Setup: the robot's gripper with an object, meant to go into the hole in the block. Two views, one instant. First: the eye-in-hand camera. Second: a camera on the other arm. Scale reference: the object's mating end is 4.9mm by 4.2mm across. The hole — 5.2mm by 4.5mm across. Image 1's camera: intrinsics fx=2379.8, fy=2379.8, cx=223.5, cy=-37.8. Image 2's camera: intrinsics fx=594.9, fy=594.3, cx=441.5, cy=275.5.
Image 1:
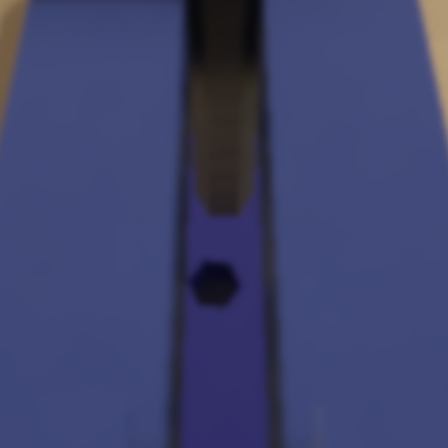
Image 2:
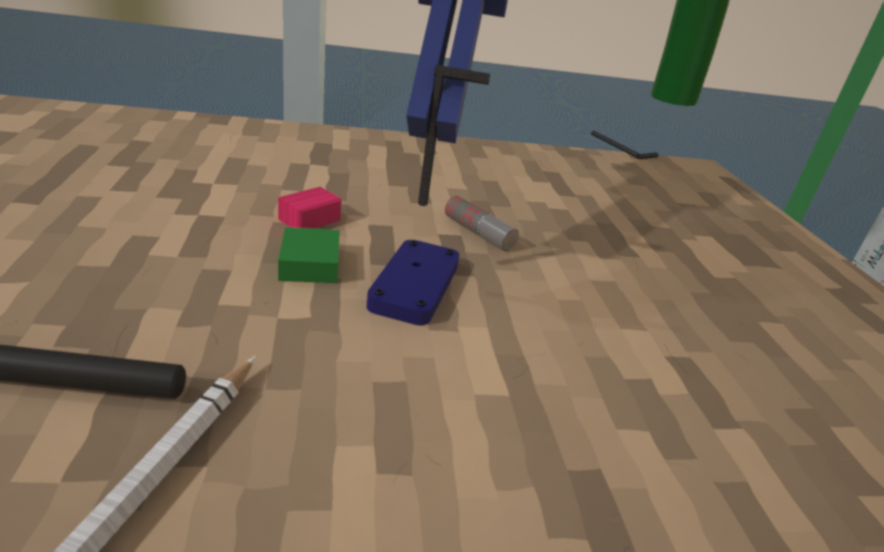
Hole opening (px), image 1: [214, 283]
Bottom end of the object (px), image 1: [223, 192]
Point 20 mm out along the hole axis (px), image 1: [213, 216]
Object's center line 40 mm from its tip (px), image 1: [223, 36]
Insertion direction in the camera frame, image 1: [0.00, 0.42, 0.91]
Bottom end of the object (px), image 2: [422, 204]
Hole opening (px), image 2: [416, 264]
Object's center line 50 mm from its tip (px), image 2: [436, 99]
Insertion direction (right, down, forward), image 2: [-0.13, 0.85, 0.52]
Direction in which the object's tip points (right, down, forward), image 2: [-0.14, 0.88, 0.45]
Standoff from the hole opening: 32 mm
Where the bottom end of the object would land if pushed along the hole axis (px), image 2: [415, 262]
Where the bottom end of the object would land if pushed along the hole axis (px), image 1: [224, 305]
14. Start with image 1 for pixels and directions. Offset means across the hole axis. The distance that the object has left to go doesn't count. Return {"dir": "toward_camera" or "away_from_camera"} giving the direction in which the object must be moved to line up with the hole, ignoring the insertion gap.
{"dir": "away_from_camera"}
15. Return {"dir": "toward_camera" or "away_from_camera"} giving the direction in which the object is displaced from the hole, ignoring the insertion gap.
{"dir": "toward_camera"}
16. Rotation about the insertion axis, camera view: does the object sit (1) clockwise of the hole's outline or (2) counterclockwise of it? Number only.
2
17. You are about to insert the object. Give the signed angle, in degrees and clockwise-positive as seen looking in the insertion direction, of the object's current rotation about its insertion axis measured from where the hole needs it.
-7°
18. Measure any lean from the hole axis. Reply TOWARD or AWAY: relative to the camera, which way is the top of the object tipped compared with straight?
TOWARD
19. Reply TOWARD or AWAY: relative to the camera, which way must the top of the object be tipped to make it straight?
AWAY
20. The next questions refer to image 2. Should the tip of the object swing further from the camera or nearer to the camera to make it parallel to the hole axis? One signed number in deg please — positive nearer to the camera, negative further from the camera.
-4
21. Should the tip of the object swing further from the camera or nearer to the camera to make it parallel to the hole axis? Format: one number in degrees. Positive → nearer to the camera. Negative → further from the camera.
-4
